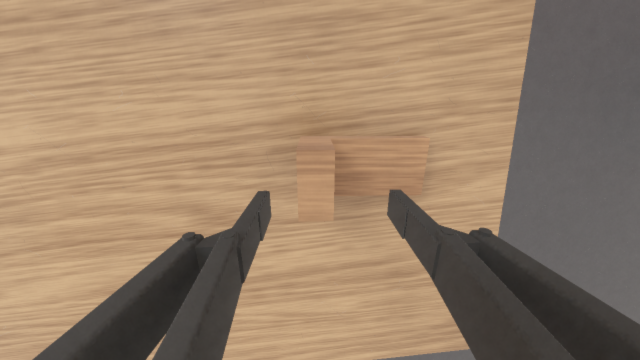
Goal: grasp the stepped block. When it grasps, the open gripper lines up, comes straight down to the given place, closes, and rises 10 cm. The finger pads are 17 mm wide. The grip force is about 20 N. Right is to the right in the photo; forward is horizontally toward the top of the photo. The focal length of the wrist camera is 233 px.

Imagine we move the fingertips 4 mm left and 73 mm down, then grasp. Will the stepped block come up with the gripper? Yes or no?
Yes

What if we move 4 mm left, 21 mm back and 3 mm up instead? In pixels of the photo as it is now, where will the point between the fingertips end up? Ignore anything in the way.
(323, 235)

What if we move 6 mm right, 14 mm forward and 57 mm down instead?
(332, 158)

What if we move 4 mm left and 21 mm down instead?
(322, 190)
